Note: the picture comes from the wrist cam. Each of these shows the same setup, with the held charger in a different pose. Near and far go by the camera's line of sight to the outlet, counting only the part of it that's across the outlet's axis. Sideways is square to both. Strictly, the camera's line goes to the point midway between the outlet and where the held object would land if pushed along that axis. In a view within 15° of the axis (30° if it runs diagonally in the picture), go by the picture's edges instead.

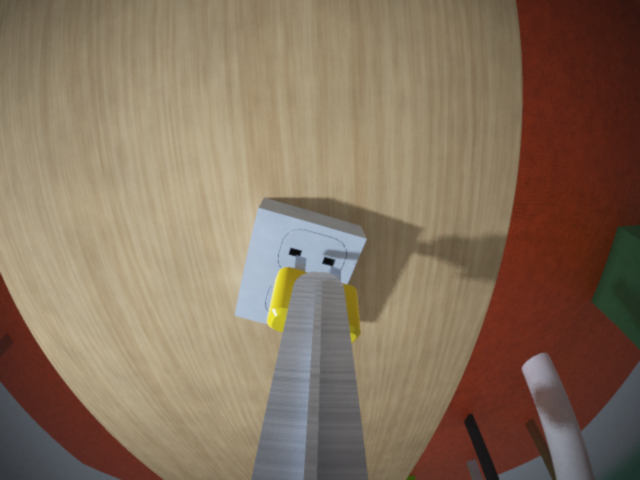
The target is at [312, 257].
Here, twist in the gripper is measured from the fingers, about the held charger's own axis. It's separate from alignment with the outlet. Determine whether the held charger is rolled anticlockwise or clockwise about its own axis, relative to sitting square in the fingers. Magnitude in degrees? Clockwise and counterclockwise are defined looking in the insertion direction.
Clockwise, 19.2 degrees

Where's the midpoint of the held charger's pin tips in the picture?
[317, 264]

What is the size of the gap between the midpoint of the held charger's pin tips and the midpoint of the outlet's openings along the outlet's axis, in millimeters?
8.1 mm

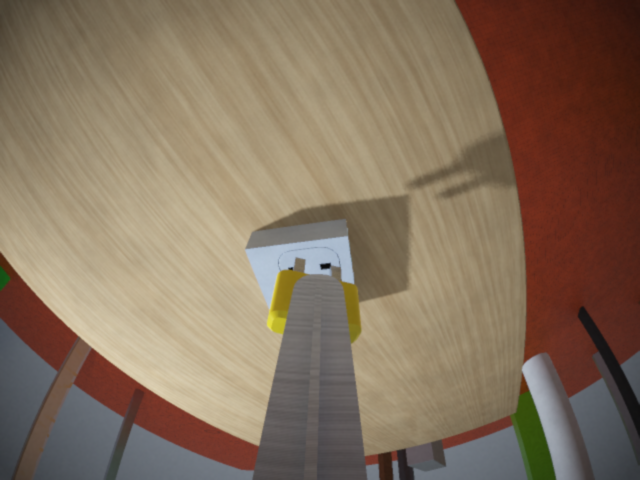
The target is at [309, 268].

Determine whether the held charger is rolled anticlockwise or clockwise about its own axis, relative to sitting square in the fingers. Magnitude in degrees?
Clockwise, 13.0 degrees

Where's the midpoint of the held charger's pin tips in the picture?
[317, 264]

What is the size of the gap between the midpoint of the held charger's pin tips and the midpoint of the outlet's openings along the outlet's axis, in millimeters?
14.8 mm

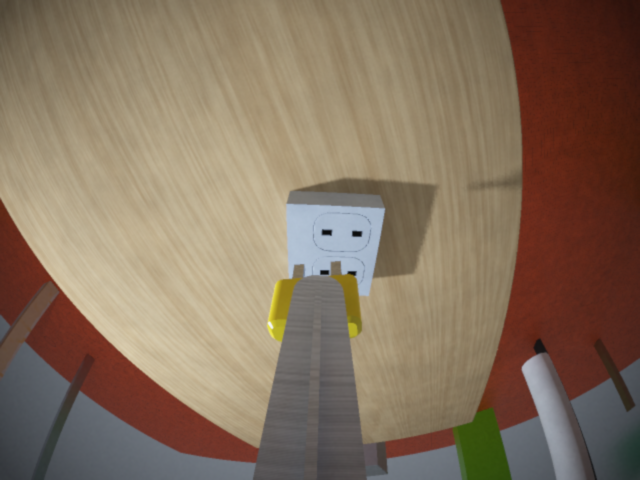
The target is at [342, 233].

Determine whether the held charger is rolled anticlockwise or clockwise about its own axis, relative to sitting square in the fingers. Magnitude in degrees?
Anticlockwise, 9.5 degrees

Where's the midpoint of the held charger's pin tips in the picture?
[317, 264]

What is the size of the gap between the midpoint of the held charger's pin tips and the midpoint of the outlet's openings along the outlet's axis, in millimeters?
39.9 mm

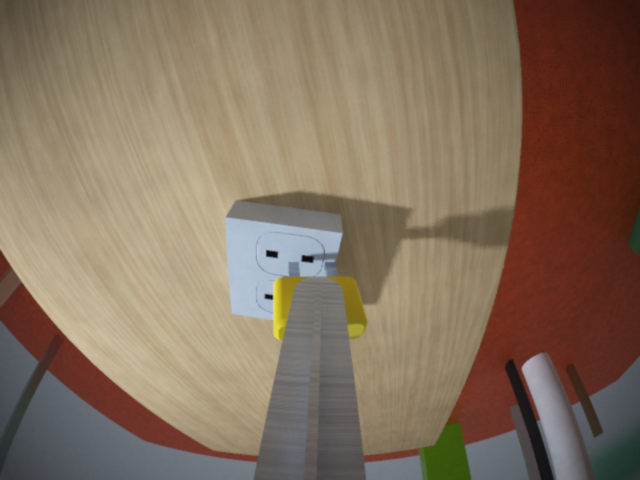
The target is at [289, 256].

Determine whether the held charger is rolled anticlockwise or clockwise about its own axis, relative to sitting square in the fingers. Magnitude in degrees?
Clockwise, 3.4 degrees

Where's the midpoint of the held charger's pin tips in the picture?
[311, 264]

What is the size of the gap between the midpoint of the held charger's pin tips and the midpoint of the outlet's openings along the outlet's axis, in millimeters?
3.8 mm

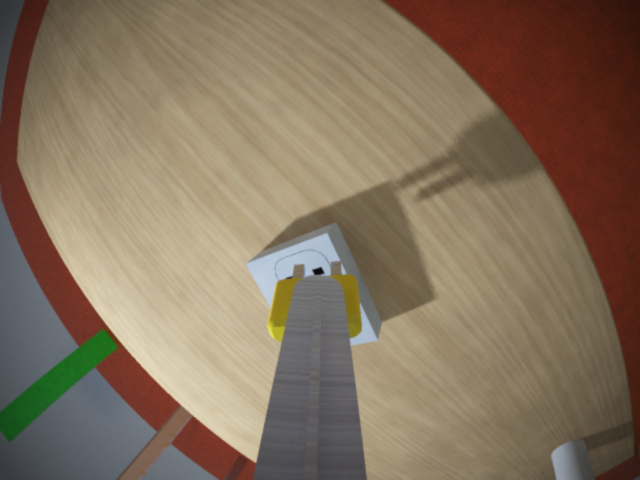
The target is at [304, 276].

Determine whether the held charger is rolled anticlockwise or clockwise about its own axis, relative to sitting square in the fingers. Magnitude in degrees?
Anticlockwise, 9.6 degrees

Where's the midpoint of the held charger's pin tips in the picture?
[317, 264]

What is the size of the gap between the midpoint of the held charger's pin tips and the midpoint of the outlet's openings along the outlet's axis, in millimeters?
8.4 mm

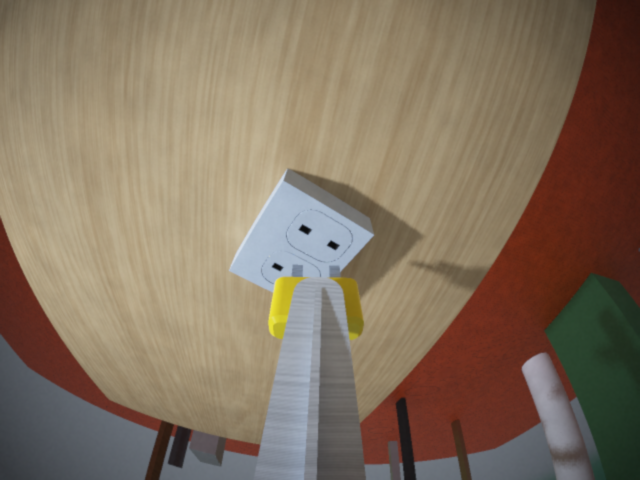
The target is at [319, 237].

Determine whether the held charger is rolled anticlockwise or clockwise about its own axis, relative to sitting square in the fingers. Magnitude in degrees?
Clockwise, 0.1 degrees

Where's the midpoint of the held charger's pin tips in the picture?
[316, 267]

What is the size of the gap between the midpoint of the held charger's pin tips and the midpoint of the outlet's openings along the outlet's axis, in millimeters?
21.8 mm

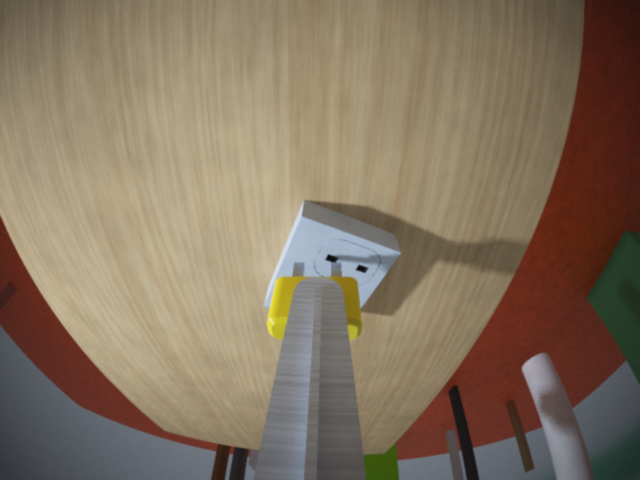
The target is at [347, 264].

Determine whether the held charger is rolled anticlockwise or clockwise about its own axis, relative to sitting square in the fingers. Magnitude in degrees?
Anticlockwise, 2.9 degrees

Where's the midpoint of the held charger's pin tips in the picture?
[317, 264]

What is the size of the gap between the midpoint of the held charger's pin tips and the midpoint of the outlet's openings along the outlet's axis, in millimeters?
11.6 mm

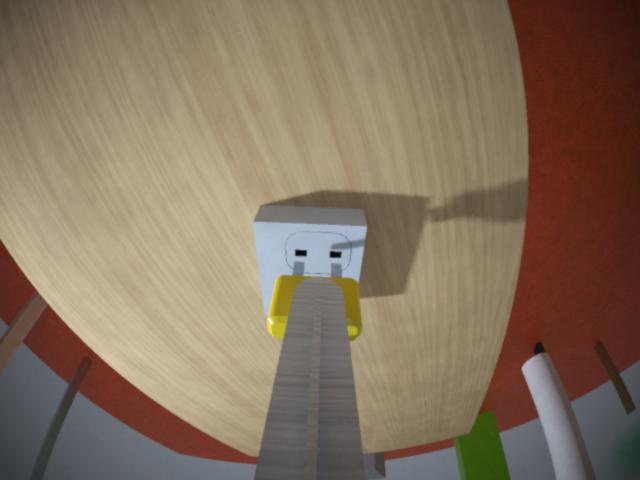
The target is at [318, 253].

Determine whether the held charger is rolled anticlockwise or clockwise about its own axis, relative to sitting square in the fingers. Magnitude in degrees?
0.0 degrees

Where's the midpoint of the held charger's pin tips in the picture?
[317, 264]

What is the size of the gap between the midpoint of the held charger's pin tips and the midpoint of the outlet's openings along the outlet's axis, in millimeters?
10.7 mm
